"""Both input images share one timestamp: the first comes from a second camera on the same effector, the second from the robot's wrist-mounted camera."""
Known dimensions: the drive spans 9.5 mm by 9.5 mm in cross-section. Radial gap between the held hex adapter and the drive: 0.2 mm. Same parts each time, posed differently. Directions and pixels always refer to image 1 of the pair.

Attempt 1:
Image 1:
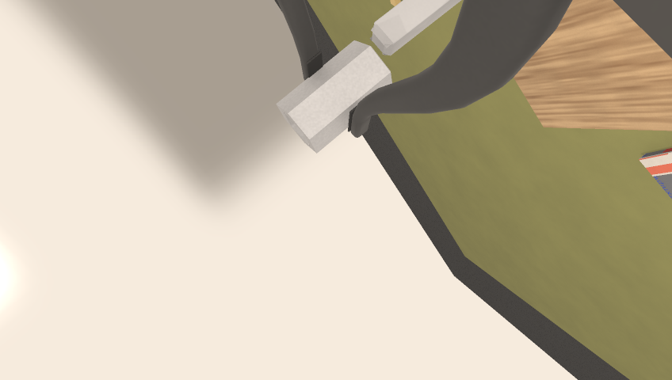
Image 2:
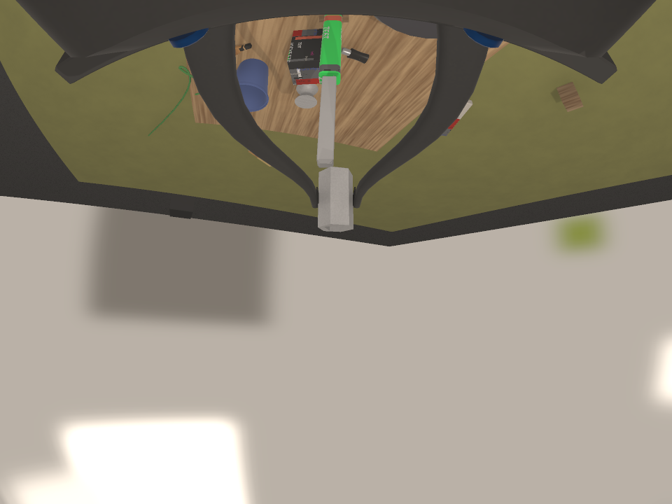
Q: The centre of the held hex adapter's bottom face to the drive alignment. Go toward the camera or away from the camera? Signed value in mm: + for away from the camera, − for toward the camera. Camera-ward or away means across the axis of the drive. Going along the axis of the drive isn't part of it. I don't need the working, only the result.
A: 7.4
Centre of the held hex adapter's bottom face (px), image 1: [374, 64]

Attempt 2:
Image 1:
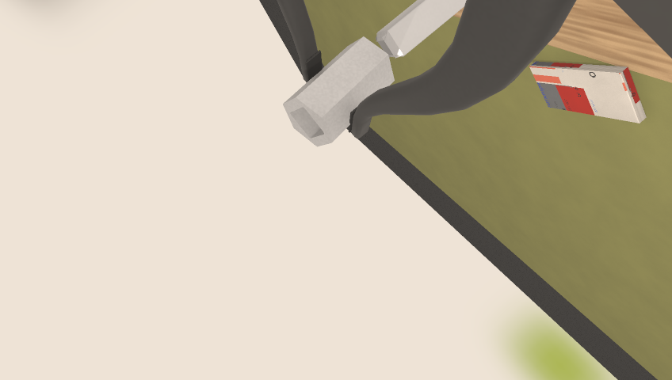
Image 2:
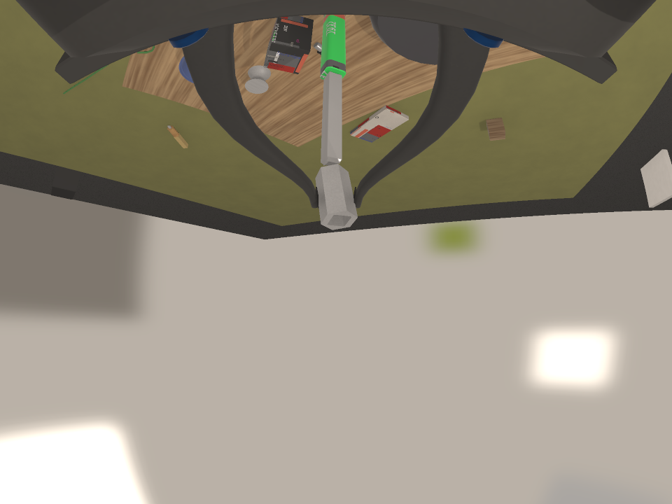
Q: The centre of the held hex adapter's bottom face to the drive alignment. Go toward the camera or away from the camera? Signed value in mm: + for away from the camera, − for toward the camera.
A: -1.2
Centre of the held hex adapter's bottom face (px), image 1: [371, 62]

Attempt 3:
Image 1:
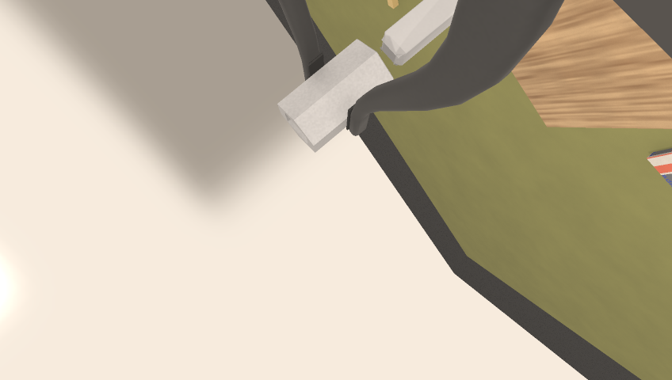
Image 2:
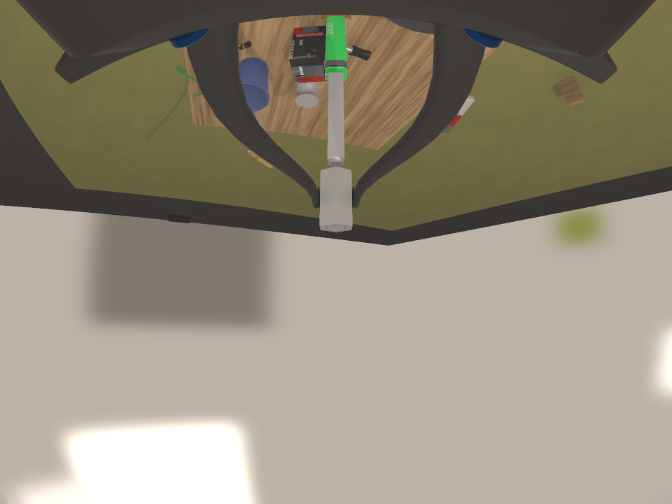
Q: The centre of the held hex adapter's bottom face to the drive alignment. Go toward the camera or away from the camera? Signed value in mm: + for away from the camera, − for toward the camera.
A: 0.0
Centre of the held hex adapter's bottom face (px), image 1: [374, 64]

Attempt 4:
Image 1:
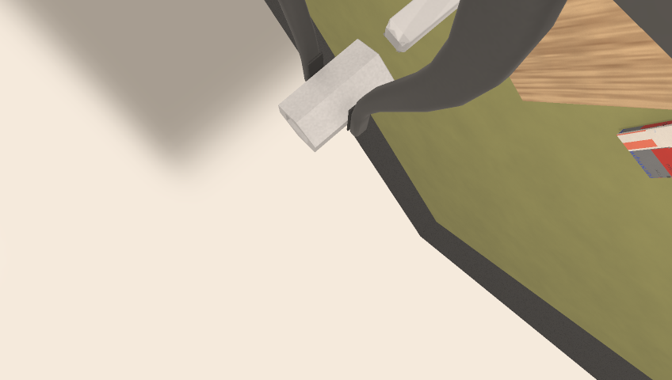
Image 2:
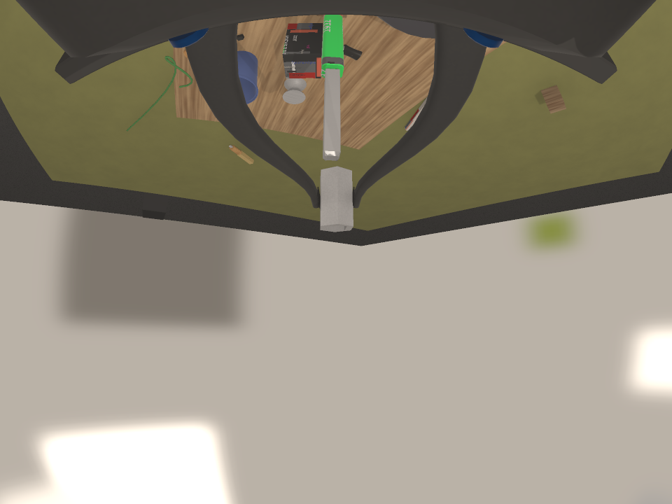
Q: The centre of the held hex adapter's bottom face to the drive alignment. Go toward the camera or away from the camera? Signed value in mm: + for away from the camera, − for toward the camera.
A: 1.0
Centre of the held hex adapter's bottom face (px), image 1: [374, 64]

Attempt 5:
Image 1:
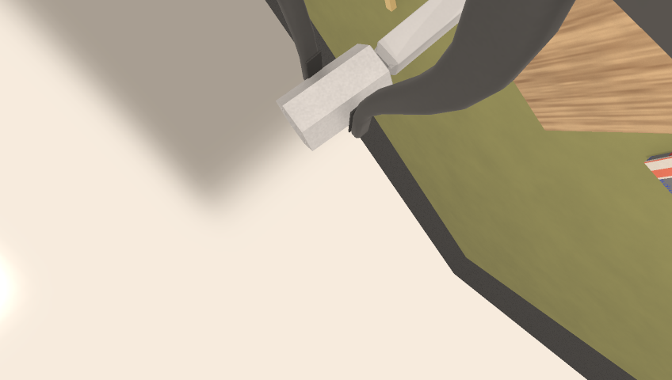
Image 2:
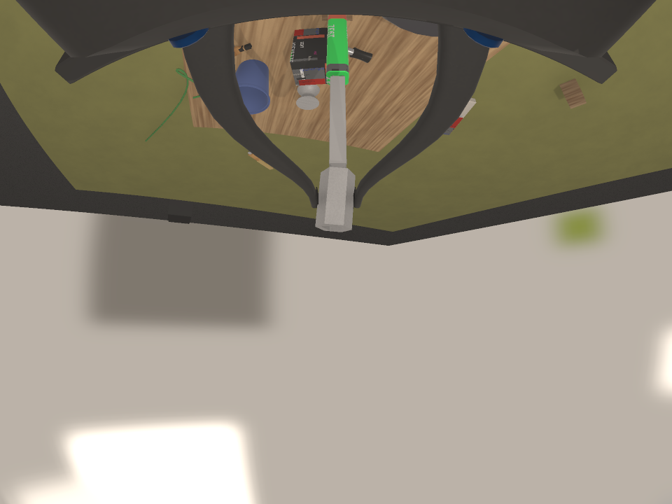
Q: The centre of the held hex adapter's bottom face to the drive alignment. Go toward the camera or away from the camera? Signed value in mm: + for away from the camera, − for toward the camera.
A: 0.1
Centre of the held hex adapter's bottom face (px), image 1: [376, 67]
